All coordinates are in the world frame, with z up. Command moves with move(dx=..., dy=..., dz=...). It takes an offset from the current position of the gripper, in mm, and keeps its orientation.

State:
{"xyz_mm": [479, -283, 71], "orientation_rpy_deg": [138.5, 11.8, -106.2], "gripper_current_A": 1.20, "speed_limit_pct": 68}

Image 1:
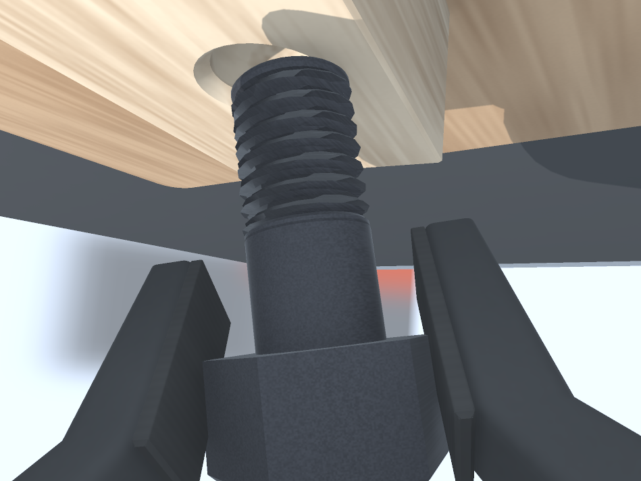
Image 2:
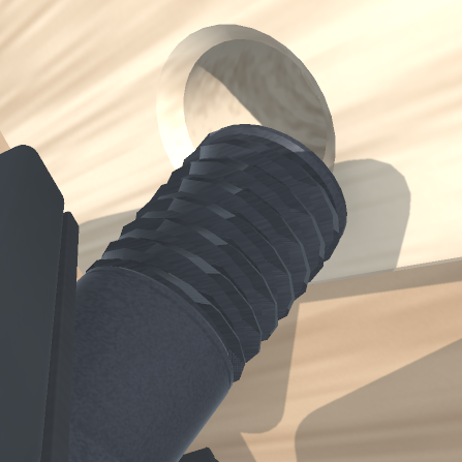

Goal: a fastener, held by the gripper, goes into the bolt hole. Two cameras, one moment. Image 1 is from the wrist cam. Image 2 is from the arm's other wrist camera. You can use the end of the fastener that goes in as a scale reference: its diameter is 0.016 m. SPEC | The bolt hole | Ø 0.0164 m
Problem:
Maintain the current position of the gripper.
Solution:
move(dx=0, dy=0, dz=0)
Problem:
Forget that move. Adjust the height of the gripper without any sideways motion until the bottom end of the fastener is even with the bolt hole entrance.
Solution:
move(dx=0, dy=0, dz=-3)
